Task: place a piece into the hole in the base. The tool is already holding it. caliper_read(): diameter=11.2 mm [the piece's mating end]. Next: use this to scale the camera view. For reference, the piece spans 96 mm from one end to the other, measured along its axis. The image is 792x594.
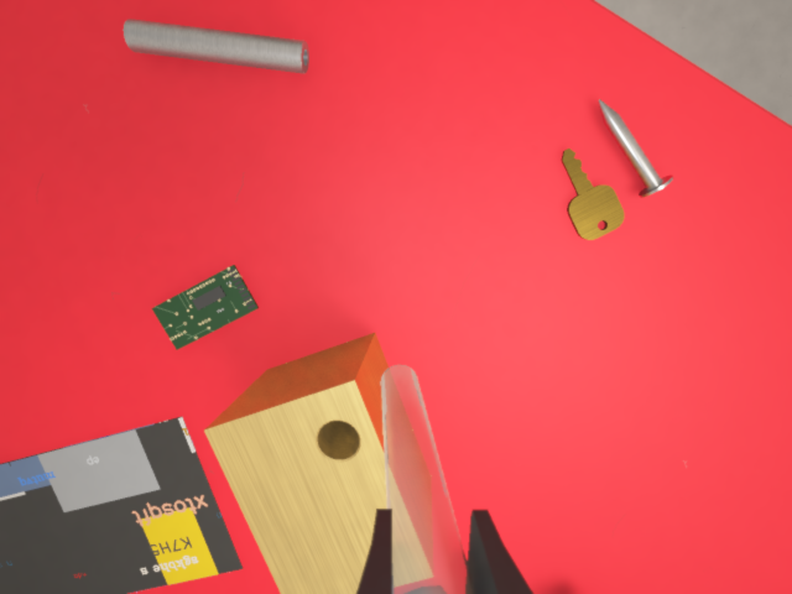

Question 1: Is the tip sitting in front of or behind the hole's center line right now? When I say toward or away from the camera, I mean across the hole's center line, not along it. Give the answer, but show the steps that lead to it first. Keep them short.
Tip at (399, 381), hole at (338, 441)
Gap along the axis ≈ 6.4 mm
Pushed straight in, it lands at (400, 373)
Its miss has a component of 82.9 px toward the viewer
Scale that way ≈ 2.89 px/mm
Offset = 82.9 / 2.89 = 28.7 mm
Answer: In front
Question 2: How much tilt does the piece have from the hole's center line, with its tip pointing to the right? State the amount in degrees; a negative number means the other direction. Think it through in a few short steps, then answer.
Tip at (399, 381)
50 mm back along its center line: (416, 488)
If it were straight, that would be at (383, 483)
The difference has a component of 33.1 px to the right
At about 5.43 px/mm, that's 33.1 / 5.43 = 6.1 mm
Its back end leans asin(6.1 / 50) = 7° that way, so its tip points to the left
Answer: -7
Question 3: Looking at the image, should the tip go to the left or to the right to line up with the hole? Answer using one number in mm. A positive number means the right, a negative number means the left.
-13.1
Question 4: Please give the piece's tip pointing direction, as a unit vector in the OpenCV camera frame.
[-0.06, -0.20, 0.98]
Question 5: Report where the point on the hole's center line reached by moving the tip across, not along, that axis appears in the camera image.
(334, 451)
